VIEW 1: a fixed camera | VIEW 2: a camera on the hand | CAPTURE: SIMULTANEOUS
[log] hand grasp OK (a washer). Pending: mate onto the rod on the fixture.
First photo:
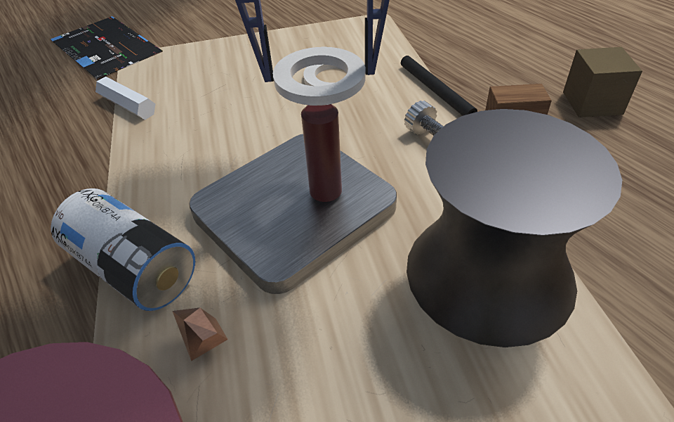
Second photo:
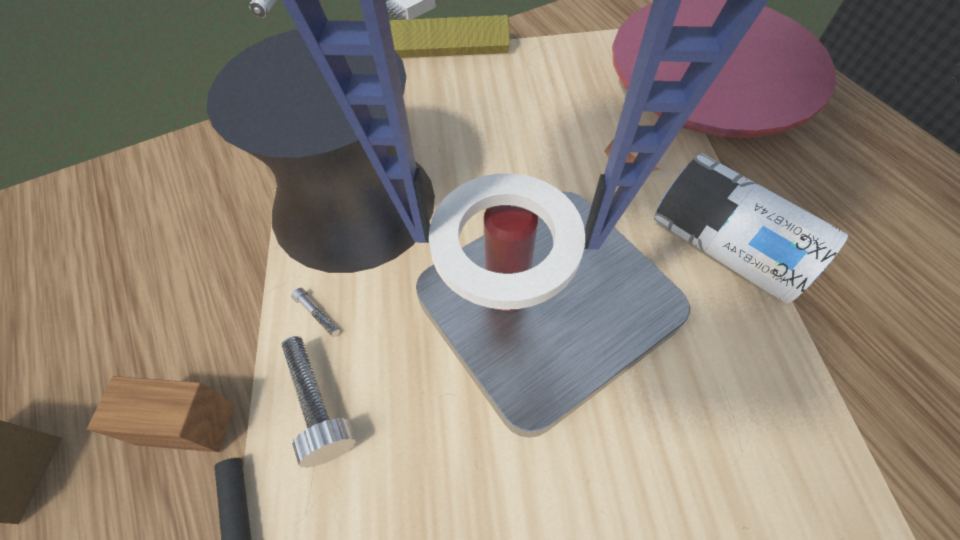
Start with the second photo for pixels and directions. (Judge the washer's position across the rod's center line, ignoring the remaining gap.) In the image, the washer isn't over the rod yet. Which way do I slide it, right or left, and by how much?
Right, 1 mm
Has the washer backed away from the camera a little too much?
No
